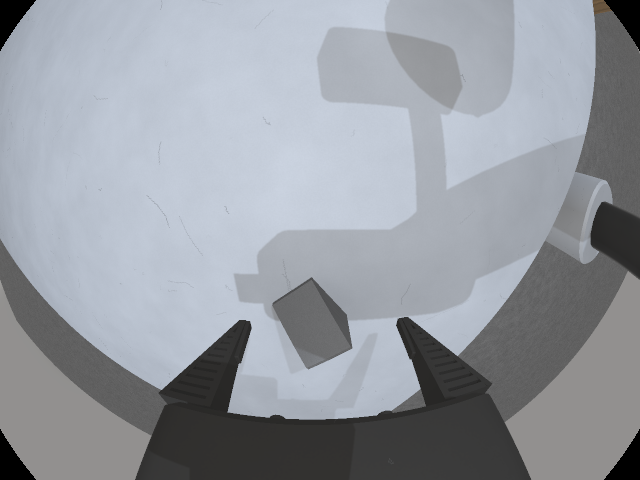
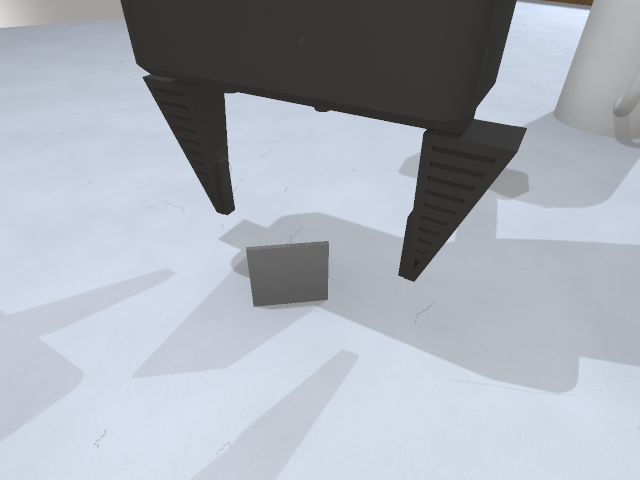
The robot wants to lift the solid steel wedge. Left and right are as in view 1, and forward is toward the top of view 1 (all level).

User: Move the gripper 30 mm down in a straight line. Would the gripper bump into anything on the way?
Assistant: Yes
